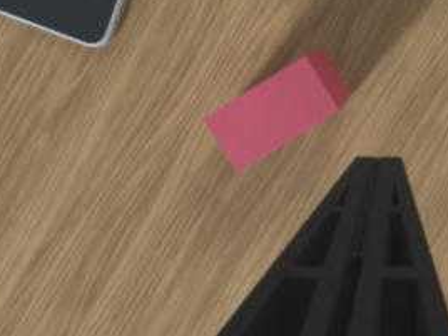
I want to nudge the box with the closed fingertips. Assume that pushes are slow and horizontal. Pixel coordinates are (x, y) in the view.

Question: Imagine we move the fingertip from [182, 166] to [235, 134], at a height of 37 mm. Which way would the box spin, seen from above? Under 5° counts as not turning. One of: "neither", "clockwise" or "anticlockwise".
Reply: neither
